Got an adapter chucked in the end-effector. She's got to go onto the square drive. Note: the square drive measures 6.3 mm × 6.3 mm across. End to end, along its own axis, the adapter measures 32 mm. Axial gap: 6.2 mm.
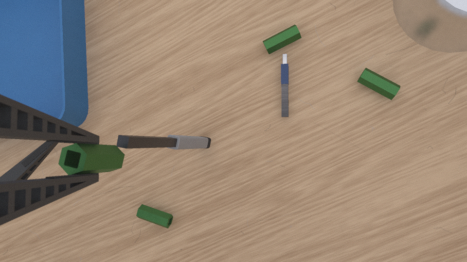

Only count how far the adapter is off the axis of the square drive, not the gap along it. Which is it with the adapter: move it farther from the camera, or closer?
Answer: Move it closer to the camera, 2.0 mm.

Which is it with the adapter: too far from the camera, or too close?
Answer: Too far from the camera, 2.0 mm.

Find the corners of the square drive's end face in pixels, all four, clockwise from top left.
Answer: (118, 134), (129, 136), (127, 148), (116, 146)

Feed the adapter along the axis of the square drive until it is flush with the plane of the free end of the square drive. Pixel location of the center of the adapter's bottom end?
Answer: (119, 158)

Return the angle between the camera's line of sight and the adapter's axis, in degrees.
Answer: 30.2

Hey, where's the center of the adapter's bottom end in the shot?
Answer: (113, 158)

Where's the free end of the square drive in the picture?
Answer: (122, 141)

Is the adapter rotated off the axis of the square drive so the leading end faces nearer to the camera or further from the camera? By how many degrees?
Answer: 0.8° further
